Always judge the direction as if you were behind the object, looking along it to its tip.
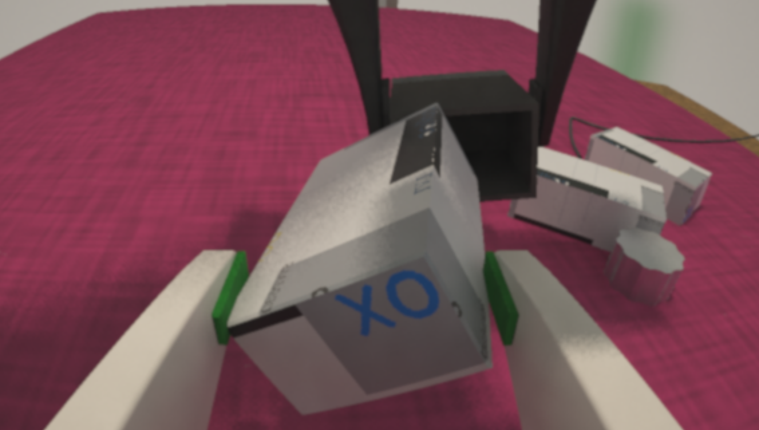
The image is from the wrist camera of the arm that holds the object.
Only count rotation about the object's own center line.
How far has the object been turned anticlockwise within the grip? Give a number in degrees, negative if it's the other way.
30
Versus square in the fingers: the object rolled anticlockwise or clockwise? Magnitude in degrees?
30° anticlockwise
